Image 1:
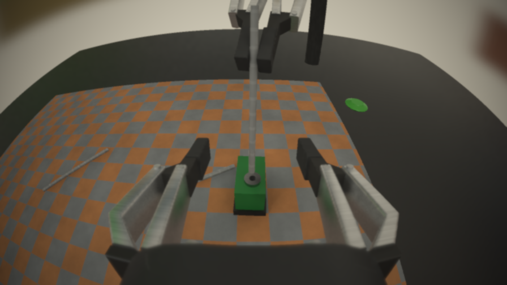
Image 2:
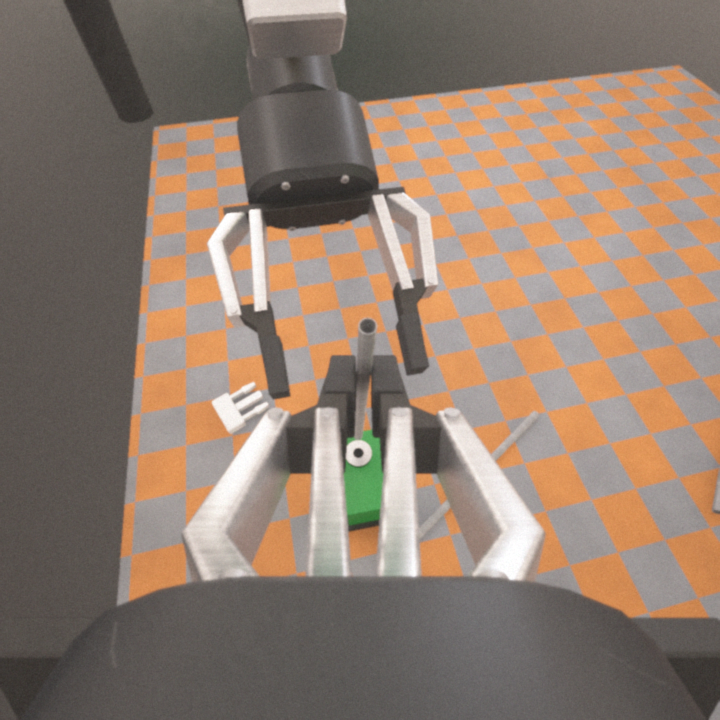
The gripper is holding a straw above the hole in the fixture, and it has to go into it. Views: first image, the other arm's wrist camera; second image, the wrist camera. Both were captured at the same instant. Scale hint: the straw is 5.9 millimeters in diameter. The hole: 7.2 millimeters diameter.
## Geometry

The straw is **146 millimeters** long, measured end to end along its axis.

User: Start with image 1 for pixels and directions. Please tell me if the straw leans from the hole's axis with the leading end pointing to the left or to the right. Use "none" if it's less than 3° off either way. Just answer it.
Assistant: none

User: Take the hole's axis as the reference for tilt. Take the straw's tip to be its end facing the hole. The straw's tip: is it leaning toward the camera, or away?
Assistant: toward

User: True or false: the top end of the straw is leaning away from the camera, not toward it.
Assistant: True

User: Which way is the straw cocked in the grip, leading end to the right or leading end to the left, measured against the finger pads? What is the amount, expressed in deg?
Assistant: 2° right

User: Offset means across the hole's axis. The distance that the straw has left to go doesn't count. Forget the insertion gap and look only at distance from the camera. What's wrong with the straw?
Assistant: Too close to the camera.

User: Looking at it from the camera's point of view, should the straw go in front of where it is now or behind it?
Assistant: behind

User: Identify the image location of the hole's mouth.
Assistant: [252, 178]

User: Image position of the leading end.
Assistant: [251, 171]

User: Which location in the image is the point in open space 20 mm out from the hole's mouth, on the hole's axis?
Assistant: [252, 165]

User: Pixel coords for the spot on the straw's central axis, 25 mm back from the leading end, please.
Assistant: [252, 150]

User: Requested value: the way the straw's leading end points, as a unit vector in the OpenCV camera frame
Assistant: [-0.02, 0.84, 0.54]

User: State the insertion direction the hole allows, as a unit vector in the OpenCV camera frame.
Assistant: [-0.02, 0.75, 0.67]

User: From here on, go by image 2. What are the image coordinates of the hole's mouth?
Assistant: [358, 452]

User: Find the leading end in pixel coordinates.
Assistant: [358, 435]

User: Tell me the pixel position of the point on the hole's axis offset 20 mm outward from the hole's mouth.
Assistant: [358, 441]

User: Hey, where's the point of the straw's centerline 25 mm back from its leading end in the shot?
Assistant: [358, 425]

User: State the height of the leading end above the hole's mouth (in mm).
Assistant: 17.0

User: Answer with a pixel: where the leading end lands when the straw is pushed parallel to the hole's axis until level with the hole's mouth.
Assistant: [358, 444]

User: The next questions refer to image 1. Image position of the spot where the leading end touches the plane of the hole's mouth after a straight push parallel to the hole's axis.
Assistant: [251, 182]
